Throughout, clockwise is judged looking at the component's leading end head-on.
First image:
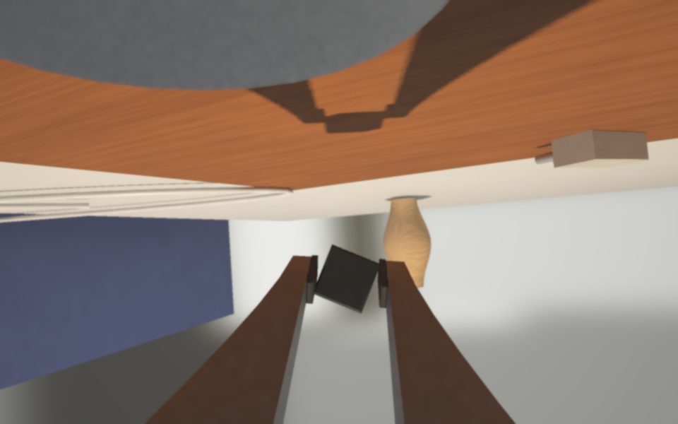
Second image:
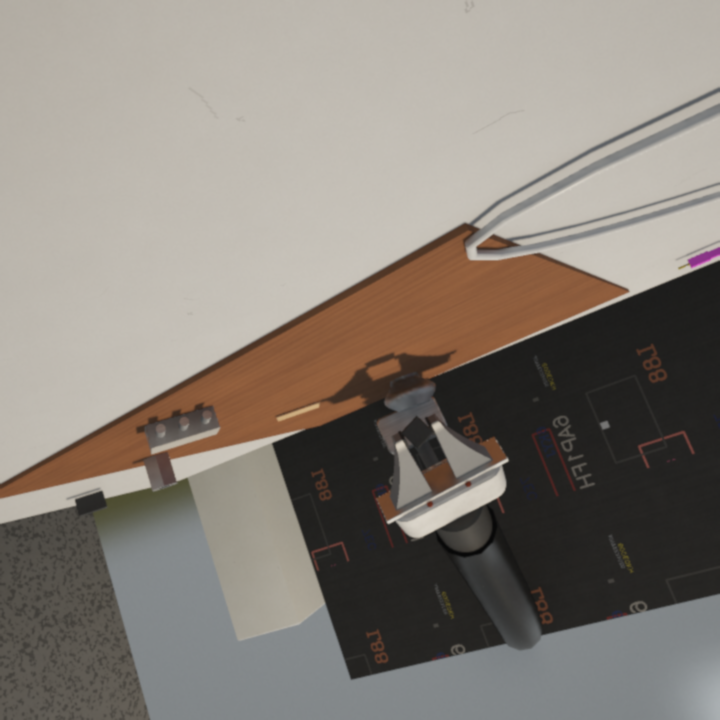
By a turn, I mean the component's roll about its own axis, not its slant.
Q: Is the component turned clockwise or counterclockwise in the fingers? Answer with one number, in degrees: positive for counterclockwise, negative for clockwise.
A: +19
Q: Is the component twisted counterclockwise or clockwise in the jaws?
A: counterclockwise
